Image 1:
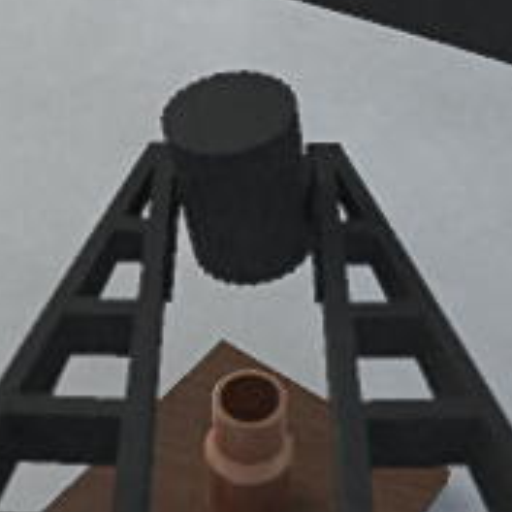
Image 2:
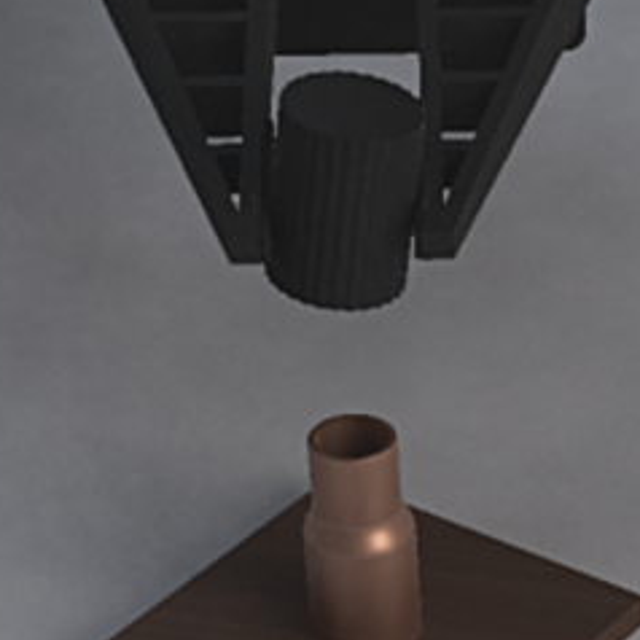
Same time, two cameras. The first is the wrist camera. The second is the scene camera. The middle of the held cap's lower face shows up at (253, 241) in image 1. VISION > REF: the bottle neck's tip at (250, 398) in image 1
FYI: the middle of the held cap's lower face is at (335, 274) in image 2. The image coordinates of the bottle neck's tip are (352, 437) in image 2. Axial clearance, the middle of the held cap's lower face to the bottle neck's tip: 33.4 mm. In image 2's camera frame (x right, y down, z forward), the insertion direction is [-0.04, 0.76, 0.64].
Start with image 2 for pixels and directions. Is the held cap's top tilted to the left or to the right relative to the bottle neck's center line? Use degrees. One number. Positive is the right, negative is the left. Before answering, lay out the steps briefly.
Leading end at (335, 274)
20 mm back along its center line: (347, 153)
If it were straight, that would be at (326, 152)
The difference has a component of 21.6 px to the right
At about 7.01 px/mm, that's 21.6 / 7.01 = 3.1 mm
Its top leans asin(3.1 / 20) = 9° that way, so its leading end points to the left
Answer: 9

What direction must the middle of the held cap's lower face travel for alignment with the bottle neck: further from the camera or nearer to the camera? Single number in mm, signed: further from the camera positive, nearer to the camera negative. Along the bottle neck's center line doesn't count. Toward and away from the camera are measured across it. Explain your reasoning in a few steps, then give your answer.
Image 2: leading end at (335, 274), bottle neck at (352, 437)
Image 1: leading end at (253, 241), bottle neck at (250, 398)
Let g be the gap along the axis, d the offset away from image 2's camera, and s the offset to the right in image 2
s ≈ -0.6 mm
In image 2 it looks 23.9 mm out along the axis: 0.84 g + 0.54 d = 23.9
In image 1 it looks 26.4 mm out along the axis: 0.6 g - 0.8 d - 0.06 s = 26.4
Solving: g = 33.5 mm, d = -7.8 mm
Answer: 7.8
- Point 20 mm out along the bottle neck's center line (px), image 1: (251, 328)
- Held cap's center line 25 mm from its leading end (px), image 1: (231, 124)
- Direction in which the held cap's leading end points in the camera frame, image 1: [0.14, 0.76, 0.64]
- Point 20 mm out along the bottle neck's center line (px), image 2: (343, 325)
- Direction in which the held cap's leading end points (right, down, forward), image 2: [-0.19, 0.76, 0.62]
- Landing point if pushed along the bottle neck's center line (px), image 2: (350, 465)
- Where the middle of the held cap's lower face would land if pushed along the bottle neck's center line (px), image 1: (251, 365)

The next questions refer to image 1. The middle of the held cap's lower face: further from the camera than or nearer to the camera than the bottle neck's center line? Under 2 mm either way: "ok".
Further

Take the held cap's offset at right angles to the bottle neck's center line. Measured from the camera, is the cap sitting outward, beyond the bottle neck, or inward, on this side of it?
Outward
